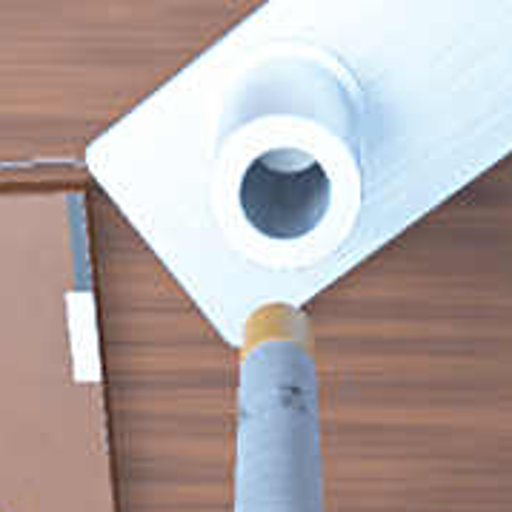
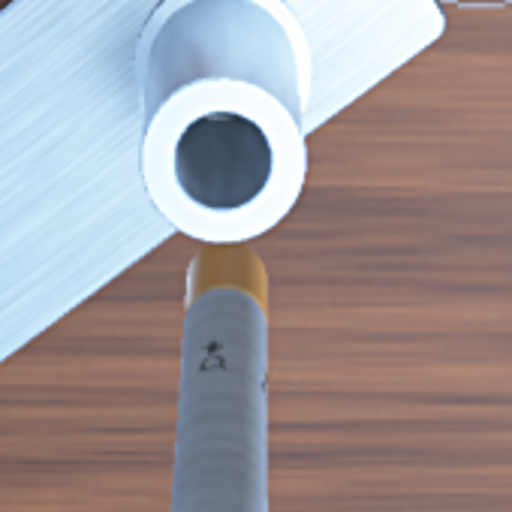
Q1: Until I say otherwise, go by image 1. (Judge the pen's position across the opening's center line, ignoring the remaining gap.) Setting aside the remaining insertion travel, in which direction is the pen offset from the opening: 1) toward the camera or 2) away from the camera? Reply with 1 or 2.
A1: 2
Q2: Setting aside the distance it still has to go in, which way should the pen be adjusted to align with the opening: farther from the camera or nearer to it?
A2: Nearer
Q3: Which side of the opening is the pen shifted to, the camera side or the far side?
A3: The far side, 3.8 mm.
